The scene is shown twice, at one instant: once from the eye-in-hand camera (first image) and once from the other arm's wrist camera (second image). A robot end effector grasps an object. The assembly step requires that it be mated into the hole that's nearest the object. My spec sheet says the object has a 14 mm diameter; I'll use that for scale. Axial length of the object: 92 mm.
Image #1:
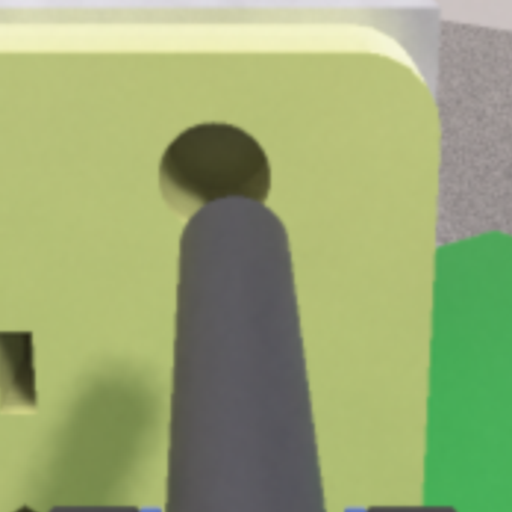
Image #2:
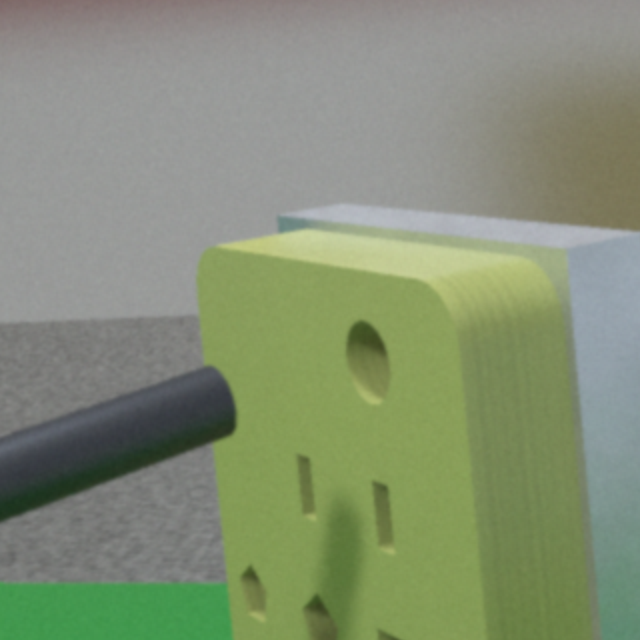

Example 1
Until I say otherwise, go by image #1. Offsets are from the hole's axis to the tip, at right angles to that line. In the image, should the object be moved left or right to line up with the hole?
Left

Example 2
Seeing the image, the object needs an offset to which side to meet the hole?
The left

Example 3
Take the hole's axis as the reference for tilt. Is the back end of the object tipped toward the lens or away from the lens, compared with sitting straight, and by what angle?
Away from the lens, 5°

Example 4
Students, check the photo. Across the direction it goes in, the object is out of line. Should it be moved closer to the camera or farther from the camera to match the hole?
Farther

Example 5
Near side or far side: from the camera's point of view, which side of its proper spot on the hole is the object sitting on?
Near side

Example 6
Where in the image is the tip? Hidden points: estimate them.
(234, 248)

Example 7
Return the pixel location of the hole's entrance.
(214, 177)

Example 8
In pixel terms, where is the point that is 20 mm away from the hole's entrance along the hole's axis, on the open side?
(210, 216)

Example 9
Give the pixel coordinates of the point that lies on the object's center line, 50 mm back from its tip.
(243, 469)

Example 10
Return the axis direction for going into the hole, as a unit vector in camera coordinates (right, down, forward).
[0.00, -0.34, 0.94]

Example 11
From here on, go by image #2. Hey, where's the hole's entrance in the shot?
(367, 362)

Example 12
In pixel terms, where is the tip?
(218, 400)

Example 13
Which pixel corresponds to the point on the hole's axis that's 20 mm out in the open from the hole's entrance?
(281, 383)

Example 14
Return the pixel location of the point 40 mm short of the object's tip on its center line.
(16, 473)

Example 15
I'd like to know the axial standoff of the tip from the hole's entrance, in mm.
35 mm

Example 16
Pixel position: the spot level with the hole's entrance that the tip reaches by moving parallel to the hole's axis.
(376, 362)

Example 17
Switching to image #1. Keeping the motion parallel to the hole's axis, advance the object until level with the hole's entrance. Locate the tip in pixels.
(237, 175)
